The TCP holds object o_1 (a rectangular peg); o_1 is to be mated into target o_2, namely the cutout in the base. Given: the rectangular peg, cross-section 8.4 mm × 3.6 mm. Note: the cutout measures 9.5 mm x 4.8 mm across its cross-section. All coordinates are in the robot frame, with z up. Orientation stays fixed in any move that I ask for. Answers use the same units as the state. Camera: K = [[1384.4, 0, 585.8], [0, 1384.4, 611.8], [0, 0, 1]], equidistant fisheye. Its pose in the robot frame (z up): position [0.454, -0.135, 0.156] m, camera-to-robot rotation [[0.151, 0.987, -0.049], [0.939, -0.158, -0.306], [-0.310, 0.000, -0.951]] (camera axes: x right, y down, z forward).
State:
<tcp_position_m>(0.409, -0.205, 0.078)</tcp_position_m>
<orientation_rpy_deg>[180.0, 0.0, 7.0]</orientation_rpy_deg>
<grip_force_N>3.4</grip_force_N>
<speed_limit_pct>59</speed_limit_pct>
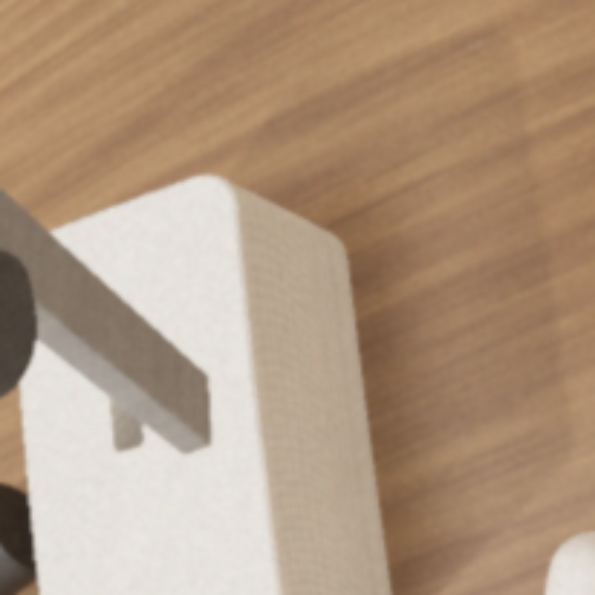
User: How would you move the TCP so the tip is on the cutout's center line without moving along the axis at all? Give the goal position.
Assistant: (0.400, -0.230, 0.078)

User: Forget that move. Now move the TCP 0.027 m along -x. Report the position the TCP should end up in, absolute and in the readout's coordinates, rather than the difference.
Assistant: (0.382, -0.205, 0.078)
